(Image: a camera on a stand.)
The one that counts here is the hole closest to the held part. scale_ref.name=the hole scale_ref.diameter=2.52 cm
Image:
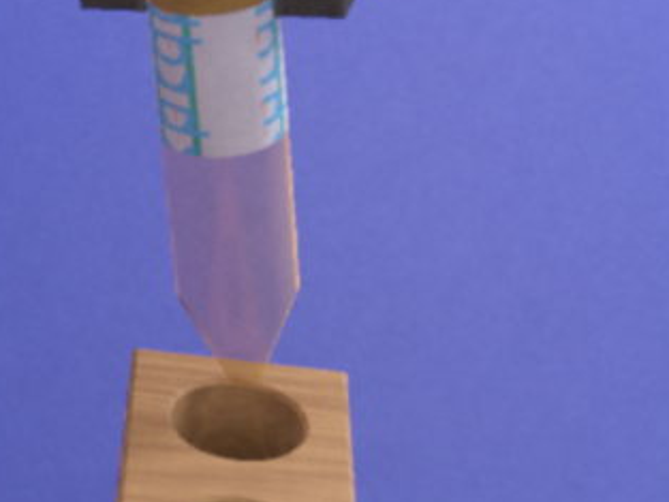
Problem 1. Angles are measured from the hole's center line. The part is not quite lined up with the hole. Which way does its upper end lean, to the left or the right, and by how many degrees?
To the left, 10.8°
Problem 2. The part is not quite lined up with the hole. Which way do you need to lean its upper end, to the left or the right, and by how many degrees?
To the right, 10.8°
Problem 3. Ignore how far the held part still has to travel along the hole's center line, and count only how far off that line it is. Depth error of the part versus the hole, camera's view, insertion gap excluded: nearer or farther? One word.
farther
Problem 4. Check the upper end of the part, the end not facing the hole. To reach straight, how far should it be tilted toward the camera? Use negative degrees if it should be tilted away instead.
-2.2°
